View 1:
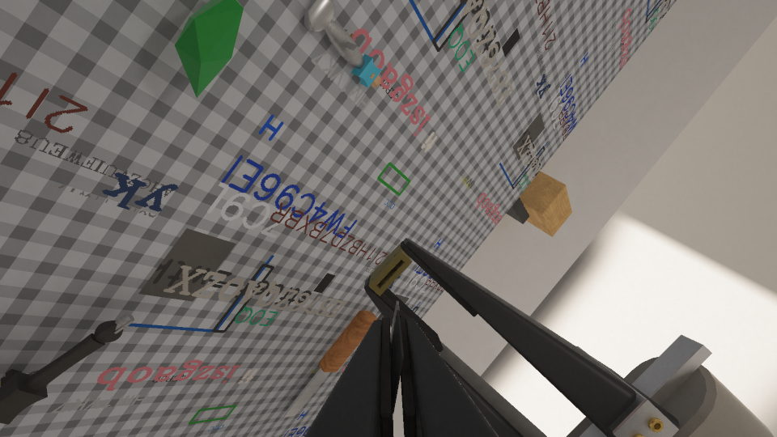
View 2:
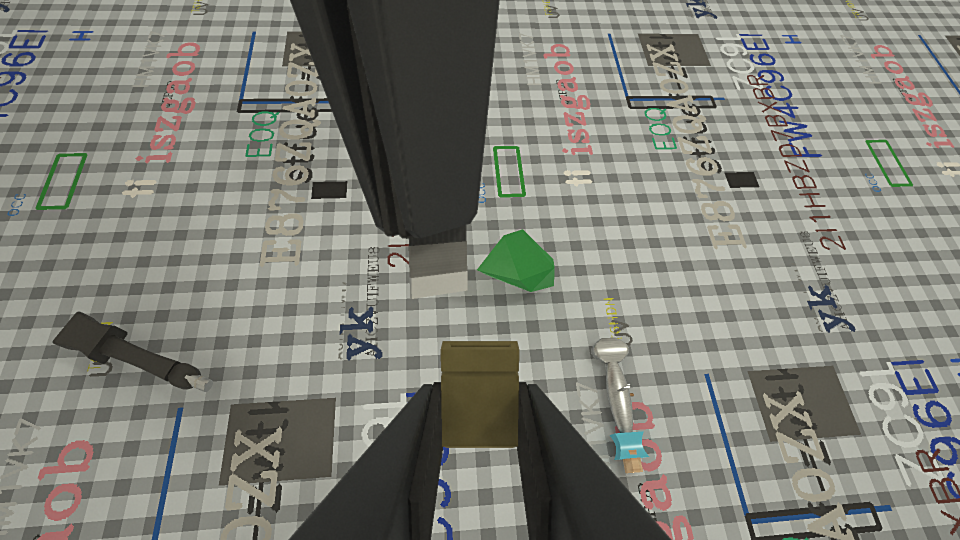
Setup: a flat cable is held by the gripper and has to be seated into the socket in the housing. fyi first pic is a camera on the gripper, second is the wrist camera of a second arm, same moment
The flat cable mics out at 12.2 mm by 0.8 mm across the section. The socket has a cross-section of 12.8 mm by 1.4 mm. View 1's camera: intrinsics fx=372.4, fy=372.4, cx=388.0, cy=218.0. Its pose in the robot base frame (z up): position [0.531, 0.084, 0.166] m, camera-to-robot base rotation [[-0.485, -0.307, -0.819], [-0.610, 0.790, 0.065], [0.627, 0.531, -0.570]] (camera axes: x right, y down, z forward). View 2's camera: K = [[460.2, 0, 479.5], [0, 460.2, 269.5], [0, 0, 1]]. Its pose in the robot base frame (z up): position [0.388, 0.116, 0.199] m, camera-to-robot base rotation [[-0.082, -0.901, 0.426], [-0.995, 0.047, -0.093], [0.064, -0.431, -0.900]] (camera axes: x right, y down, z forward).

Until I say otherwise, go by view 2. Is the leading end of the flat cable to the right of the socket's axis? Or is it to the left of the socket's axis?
Left
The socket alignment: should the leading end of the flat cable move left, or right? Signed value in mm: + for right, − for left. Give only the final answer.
8
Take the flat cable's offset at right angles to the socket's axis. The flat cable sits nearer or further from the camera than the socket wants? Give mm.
Nearer, 9 mm.
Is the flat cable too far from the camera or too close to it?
Too close to the camera, by 9 mm.
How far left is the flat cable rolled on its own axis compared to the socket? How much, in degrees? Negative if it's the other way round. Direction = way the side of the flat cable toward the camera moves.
-33
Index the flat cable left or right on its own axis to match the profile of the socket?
Left
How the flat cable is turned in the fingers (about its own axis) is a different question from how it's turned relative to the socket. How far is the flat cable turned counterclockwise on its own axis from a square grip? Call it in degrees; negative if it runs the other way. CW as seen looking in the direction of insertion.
-12
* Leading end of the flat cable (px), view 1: (394, 319)
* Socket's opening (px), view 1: (390, 274)
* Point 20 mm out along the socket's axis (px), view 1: (390, 287)
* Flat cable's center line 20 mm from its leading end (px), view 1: (395, 343)
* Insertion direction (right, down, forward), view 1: [0.00, -0.05, 1.00]
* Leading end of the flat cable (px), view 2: (439, 294)
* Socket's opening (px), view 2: (479, 345)
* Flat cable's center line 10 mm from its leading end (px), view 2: (438, 243)
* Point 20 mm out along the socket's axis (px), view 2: (479, 255)
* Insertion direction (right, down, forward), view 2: [0.00, 0.98, 0.19]
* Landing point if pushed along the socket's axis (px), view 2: (440, 361)
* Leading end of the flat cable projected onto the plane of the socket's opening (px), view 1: (393, 307)
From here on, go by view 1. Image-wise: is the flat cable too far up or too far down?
Too far down
